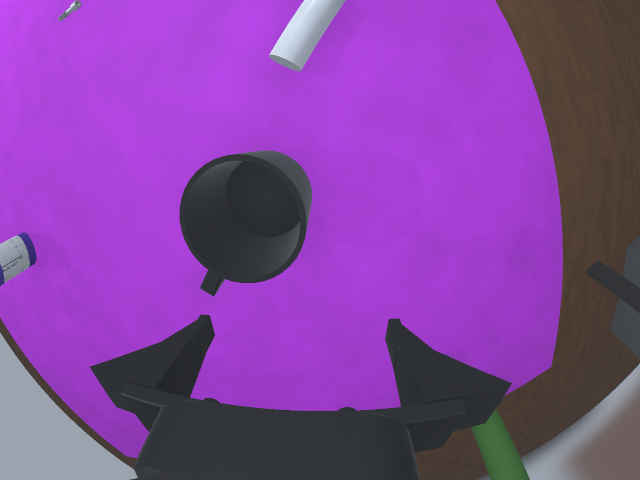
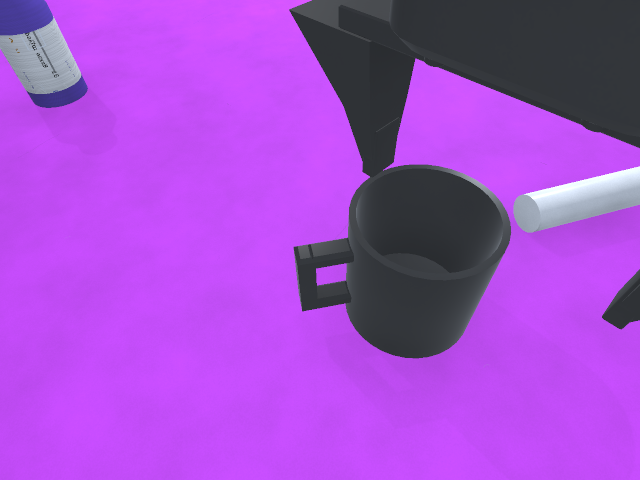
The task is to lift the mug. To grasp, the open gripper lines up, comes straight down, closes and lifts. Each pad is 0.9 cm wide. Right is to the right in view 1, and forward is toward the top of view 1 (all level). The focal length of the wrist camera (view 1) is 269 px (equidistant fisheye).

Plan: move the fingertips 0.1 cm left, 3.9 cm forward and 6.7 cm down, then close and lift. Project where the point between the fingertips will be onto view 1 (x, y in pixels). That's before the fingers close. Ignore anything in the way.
(303, 207)

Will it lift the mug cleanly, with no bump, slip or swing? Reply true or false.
true

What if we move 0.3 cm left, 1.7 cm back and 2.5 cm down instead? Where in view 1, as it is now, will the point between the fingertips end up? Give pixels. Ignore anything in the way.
(297, 325)

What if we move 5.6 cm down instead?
(304, 272)

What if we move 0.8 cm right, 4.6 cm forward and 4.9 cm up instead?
(305, 306)

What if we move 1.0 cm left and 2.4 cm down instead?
(281, 300)

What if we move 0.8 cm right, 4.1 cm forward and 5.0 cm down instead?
(318, 210)

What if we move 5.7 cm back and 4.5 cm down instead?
(306, 352)

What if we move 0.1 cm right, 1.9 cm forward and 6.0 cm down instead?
(306, 242)

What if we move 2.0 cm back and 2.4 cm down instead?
(302, 329)
